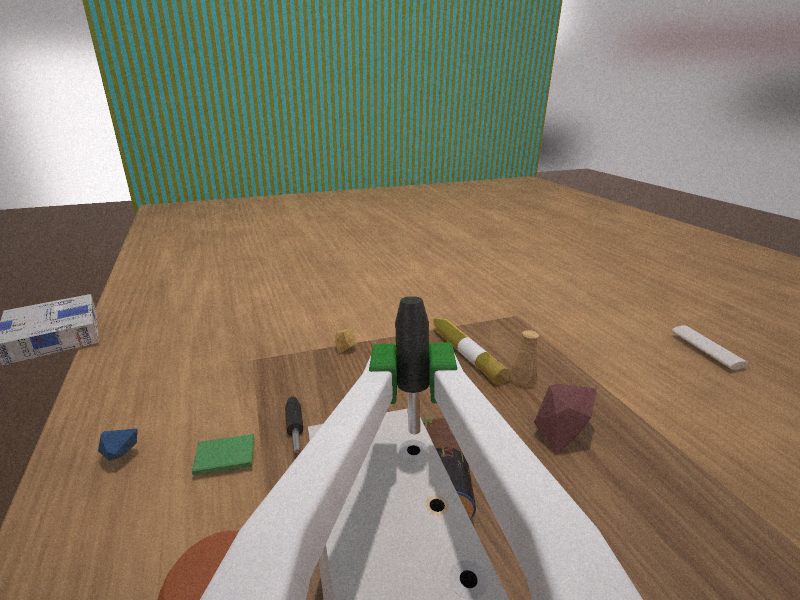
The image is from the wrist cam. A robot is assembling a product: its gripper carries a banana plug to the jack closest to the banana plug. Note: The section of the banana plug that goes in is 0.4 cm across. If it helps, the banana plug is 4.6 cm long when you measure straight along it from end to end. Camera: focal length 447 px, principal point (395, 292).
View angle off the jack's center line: 44.9°

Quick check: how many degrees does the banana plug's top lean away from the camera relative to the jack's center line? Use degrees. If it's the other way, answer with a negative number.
+6.2
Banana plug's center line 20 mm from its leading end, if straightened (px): (416, 382)
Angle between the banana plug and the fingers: 90.0°
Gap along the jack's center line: 8.0 mm
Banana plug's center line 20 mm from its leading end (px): (413, 378)

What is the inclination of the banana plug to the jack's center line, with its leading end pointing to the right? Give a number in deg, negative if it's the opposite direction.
+3.1

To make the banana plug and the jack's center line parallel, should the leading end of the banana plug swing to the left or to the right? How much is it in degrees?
3.1° left
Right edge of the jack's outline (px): (420, 450)
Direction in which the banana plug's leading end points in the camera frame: [0.03, 0.94, 0.33]
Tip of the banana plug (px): (414, 432)
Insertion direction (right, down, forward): [-0.01, 0.90, 0.43]
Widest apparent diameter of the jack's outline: 13 px
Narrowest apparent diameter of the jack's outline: 10 px
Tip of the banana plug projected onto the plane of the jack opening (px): (413, 450)
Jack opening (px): (413, 450)
